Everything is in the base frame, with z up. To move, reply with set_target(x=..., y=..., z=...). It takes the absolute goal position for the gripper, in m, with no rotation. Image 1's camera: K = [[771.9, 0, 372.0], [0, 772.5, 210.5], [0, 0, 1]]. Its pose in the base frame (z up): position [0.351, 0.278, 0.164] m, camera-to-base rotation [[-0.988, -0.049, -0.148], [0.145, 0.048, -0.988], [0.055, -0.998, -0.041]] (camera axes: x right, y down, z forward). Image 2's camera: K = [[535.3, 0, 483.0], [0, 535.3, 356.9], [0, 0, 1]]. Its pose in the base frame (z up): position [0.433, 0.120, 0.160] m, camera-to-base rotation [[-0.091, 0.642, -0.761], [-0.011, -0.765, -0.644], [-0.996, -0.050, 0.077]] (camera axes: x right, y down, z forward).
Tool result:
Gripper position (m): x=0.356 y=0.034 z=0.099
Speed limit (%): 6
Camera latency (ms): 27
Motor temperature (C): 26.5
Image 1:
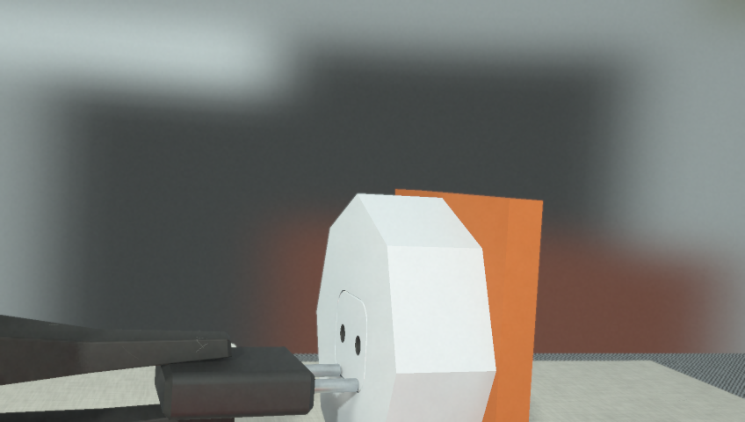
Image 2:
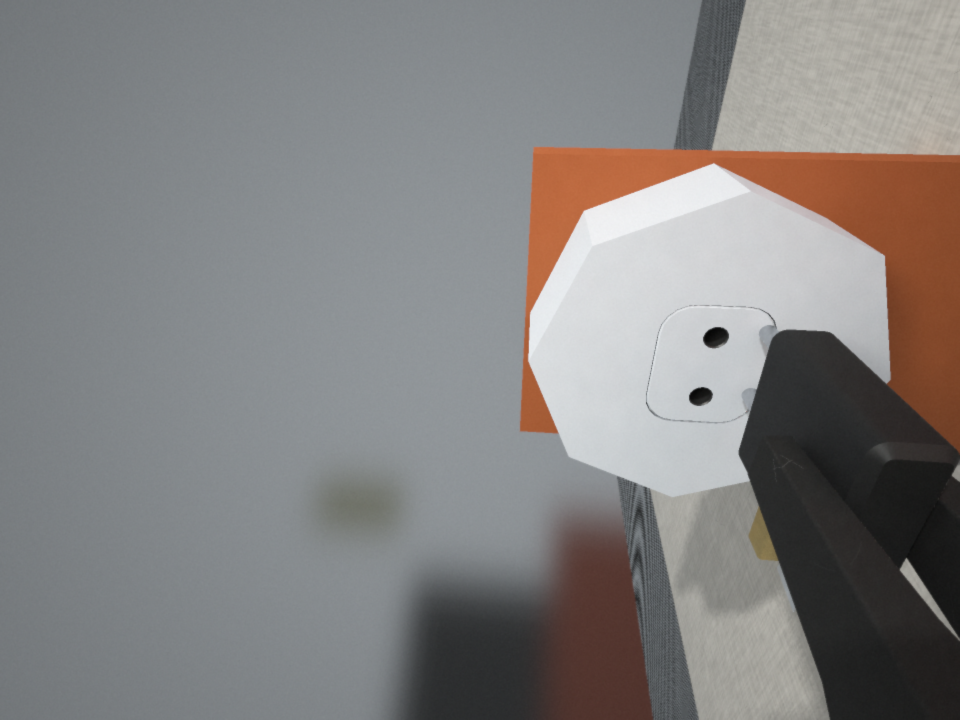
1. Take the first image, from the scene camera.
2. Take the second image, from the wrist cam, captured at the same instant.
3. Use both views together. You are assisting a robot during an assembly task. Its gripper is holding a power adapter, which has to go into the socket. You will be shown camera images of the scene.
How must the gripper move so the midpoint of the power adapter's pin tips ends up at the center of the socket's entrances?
set_target(x=0.356, y=0.031, z=0.111)

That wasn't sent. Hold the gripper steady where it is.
set_target(x=0.356, y=0.034, z=0.099)
